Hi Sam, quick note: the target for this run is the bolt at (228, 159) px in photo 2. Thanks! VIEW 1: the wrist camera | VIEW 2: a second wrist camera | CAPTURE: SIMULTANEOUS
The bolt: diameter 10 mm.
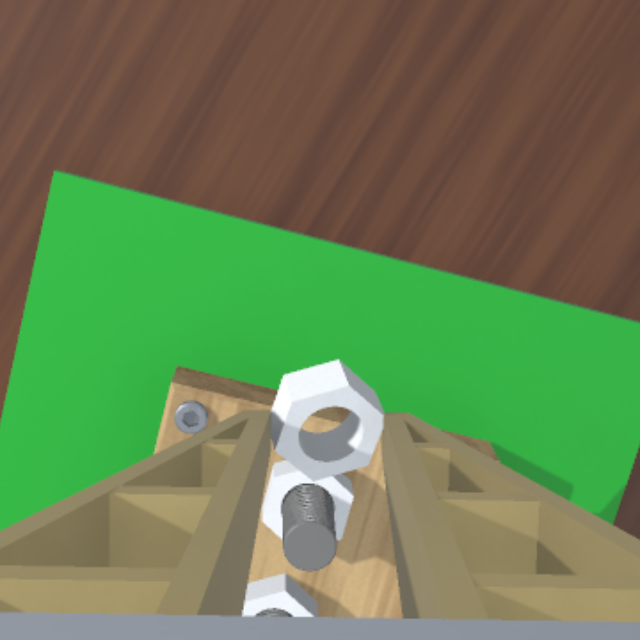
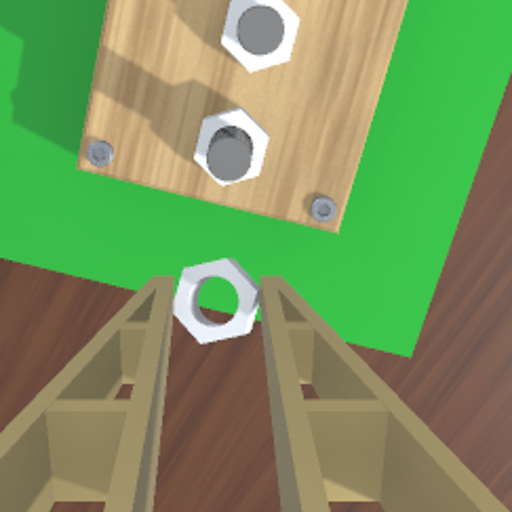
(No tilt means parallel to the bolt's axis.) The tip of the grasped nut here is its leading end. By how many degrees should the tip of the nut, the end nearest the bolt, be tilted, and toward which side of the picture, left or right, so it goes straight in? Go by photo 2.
9° to the left
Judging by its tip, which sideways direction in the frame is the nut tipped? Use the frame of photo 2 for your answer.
Right
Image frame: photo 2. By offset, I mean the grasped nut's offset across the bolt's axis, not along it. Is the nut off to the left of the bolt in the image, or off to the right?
It's off to the left.
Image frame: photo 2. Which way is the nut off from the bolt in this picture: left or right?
left
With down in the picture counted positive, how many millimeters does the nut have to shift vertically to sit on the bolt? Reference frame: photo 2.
-28.8 mm
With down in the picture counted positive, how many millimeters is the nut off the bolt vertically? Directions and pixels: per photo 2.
28.8 mm
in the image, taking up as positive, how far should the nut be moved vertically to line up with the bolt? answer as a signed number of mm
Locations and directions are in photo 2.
+28.8 mm
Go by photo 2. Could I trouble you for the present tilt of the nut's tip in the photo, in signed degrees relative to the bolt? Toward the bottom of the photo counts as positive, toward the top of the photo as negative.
+16°
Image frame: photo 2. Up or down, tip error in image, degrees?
Down 16°
